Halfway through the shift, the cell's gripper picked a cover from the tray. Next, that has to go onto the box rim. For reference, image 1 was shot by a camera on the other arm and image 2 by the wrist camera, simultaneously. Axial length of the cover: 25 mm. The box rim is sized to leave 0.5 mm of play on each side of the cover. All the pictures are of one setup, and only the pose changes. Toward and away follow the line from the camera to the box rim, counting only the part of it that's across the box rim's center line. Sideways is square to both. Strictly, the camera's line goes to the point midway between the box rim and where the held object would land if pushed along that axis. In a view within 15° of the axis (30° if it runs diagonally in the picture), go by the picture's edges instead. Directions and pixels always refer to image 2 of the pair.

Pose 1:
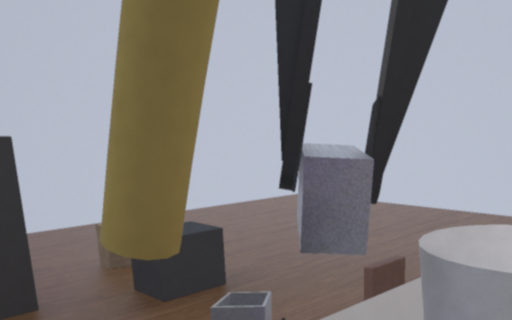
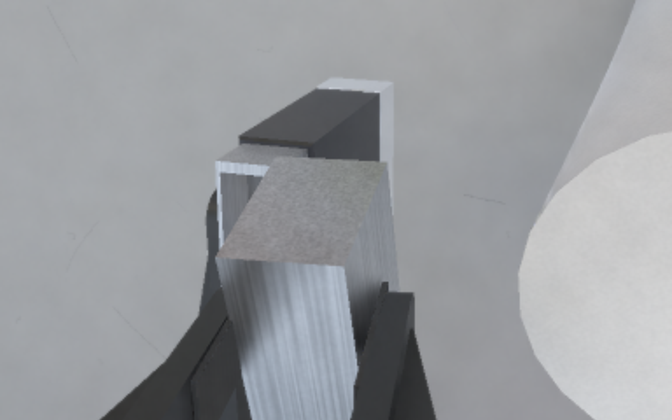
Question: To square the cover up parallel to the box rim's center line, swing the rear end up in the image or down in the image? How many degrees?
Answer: Up, 15.8°

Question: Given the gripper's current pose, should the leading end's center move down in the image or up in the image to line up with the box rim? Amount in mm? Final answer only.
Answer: Down, 8.0 mm

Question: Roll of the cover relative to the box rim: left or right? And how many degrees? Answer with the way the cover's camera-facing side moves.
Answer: Left, 1.1°
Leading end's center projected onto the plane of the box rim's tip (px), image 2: x=376, y=221
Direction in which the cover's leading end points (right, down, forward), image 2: [0.17, -0.54, 0.83]

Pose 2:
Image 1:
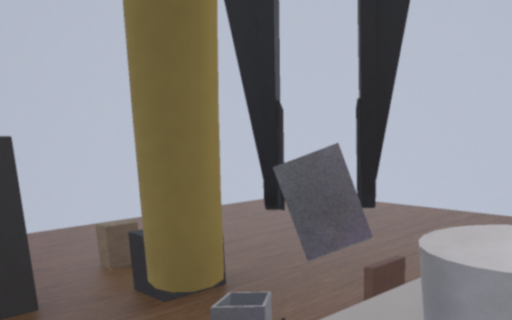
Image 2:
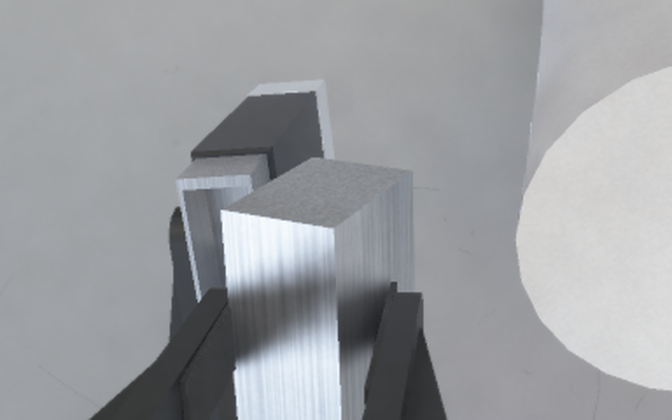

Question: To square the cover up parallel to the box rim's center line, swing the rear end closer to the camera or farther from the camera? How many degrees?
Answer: Closer, 9.8°

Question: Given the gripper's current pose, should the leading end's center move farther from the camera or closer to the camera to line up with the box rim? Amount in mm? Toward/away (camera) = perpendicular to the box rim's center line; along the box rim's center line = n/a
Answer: Farther, 16.7 mm

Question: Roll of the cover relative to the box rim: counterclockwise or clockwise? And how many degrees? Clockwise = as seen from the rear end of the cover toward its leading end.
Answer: Clockwise, 5.1°
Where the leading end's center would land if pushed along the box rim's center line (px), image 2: x=376, y=243
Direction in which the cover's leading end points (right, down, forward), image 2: [0.38, -0.29, 0.88]

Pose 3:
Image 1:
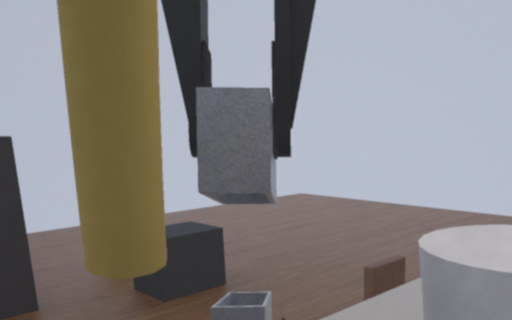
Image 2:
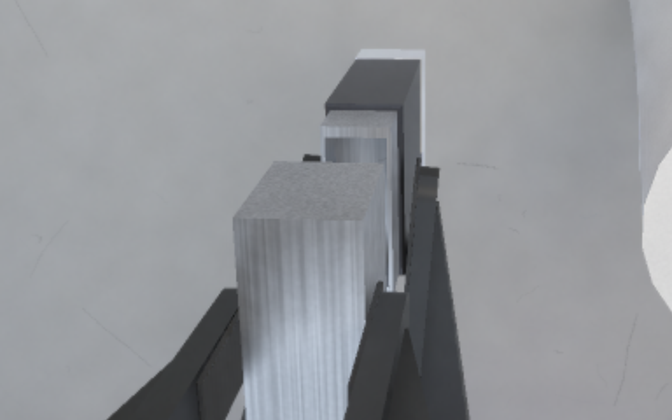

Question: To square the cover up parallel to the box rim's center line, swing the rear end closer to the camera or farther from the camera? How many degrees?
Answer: 0.0°

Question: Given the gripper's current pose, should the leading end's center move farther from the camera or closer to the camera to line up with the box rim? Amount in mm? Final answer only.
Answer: 0.0 mm

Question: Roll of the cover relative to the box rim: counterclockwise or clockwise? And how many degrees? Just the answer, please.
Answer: 0.0°
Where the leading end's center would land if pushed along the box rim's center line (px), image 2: x=357, y=214
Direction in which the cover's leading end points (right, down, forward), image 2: [0.05, -0.30, 0.95]

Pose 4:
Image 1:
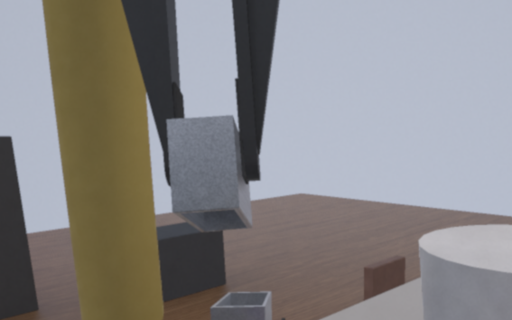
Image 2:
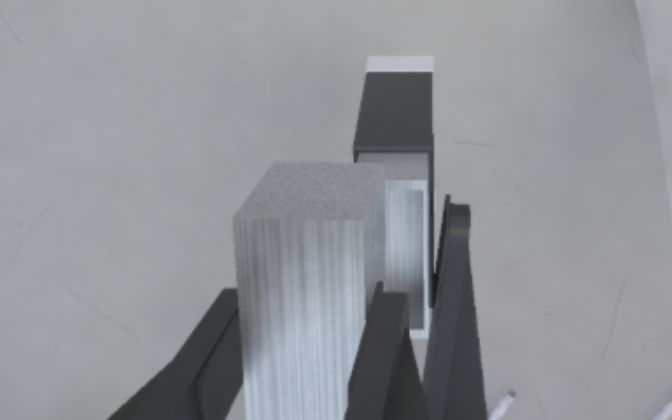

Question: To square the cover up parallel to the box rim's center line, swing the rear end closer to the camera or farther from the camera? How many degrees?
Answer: Farther, 6.1°

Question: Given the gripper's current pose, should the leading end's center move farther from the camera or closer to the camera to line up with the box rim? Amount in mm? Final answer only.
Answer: Farther, 9.3 mm

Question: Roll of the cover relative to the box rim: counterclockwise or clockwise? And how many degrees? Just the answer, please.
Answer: 0.0°
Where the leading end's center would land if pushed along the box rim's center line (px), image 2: x=344, y=212
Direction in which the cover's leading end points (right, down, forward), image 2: [0.05, -0.30, 0.95]

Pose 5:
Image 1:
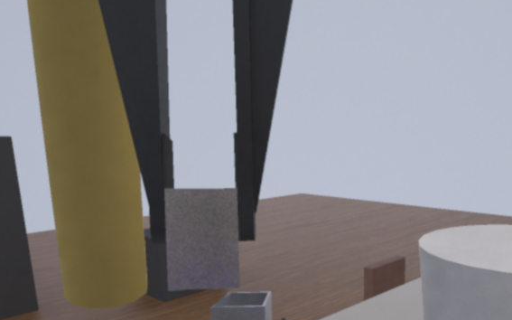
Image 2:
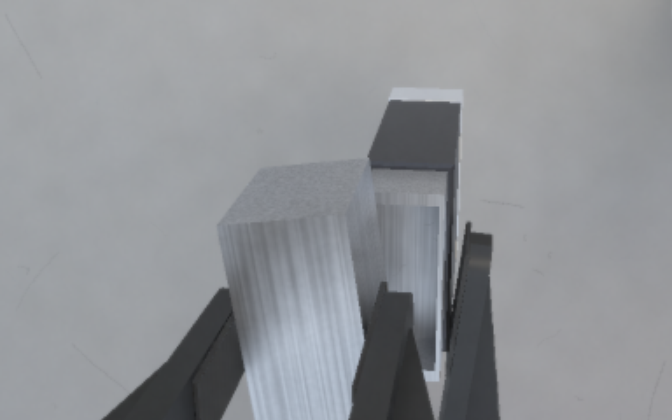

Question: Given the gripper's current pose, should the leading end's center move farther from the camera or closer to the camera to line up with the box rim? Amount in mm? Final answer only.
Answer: Farther, 1.4 mm

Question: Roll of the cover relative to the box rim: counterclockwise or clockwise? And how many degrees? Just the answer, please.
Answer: Counterclockwise, 8.0°
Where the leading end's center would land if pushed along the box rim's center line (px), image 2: x=336, y=264
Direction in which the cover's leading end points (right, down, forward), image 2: [0.05, -0.30, 0.95]
